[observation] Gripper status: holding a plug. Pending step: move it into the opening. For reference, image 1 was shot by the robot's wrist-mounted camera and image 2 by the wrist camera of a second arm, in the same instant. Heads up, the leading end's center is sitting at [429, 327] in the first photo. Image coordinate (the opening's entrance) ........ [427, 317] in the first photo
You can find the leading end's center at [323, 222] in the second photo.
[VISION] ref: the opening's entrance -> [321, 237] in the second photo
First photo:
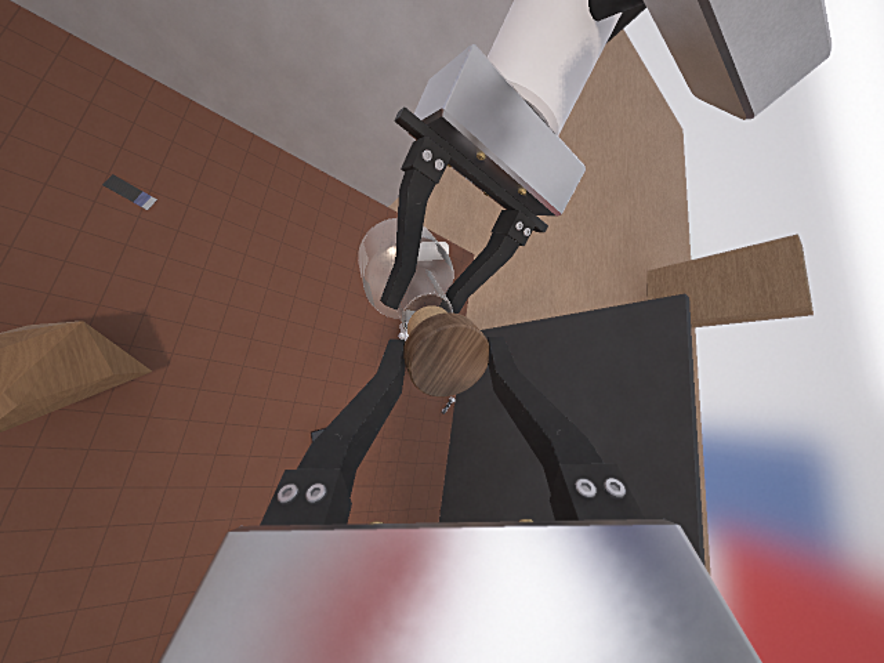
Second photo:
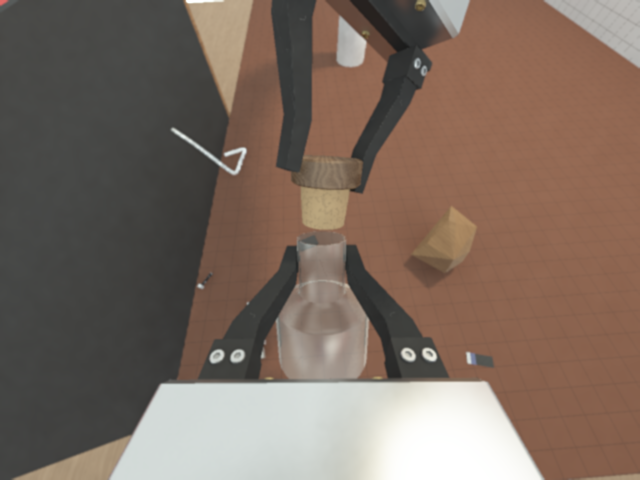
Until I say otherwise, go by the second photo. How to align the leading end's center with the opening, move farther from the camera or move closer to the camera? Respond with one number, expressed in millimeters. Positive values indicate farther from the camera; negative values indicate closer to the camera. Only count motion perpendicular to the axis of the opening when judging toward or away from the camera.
-1.1

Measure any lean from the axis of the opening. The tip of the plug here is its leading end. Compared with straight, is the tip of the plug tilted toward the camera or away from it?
The tip is tilted 6° away from the camera.

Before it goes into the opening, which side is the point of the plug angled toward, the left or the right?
It's angled toward the left.

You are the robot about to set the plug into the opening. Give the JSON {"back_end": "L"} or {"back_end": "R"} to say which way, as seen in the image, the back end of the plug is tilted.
{"back_end": "R"}
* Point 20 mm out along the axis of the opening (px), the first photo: [437, 335]
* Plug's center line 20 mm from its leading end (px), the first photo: [439, 343]
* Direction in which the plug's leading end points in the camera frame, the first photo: [-0.30, -0.46, 0.84]
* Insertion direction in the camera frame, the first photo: [-0.29, -0.56, 0.77]
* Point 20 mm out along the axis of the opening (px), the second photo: [321, 207]
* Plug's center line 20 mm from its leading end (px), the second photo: [324, 191]
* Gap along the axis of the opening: 10.2 mm
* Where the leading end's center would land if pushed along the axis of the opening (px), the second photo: [323, 237]
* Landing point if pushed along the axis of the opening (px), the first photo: [425, 317]
